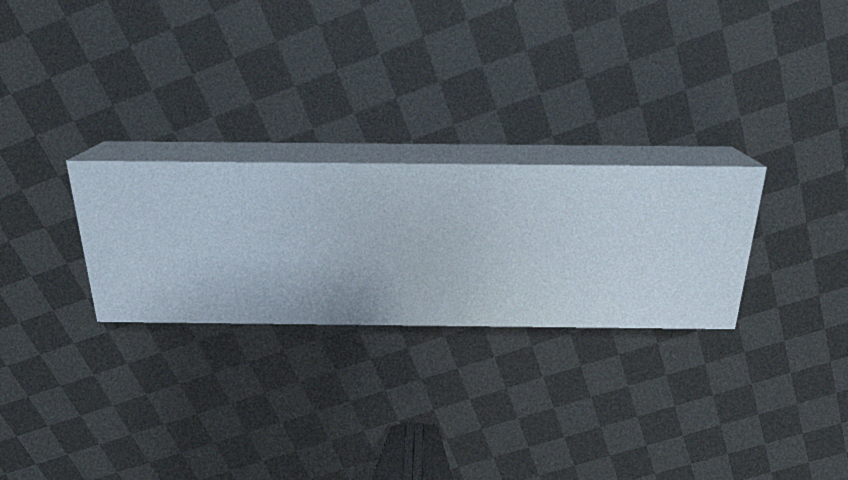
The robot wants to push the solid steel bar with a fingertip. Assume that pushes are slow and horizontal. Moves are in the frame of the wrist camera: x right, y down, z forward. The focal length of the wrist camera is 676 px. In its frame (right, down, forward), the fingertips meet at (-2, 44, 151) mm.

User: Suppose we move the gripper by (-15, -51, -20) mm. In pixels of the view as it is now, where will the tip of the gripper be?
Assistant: (336, 203)

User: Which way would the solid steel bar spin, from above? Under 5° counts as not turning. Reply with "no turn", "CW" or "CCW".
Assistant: CW
